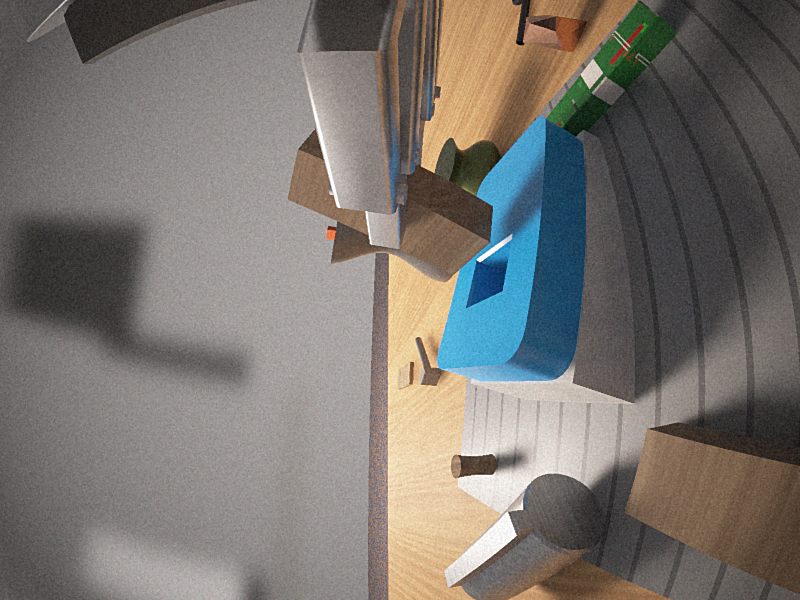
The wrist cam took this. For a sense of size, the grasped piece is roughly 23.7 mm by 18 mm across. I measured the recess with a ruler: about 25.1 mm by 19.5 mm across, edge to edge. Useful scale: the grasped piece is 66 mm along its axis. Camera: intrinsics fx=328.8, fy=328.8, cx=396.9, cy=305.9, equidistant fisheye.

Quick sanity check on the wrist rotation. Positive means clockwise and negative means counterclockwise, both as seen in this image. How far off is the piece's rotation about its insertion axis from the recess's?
-13.5°
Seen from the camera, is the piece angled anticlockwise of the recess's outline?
Yes
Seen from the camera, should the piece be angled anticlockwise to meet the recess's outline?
No
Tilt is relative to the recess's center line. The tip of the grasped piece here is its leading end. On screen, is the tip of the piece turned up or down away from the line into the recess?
down
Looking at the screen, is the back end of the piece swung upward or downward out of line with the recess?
upward
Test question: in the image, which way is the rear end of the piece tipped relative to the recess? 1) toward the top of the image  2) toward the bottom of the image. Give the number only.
1
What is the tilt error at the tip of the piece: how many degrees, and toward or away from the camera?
3.1° away from the camera
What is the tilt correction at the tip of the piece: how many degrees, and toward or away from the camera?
3.1° toward the camera
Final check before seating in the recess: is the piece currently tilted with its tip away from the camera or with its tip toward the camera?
It is tilted with its tip 3.1° away from the camera.
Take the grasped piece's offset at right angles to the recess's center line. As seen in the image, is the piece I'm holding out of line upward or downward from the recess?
upward
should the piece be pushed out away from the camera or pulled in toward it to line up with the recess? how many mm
pulled in toward the camera, 5 mm
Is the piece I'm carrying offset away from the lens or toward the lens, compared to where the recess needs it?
It's offset away from the lens.
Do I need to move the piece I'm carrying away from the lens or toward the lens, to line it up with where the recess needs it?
I need to move it toward the lens.
